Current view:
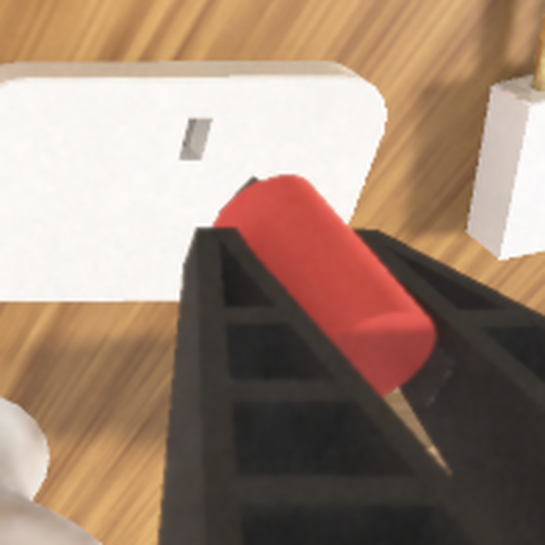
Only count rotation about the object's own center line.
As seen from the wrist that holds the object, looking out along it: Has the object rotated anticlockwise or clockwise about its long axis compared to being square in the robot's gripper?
clockwise
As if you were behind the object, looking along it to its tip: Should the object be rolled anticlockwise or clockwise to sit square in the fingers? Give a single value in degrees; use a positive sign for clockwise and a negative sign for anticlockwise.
-26
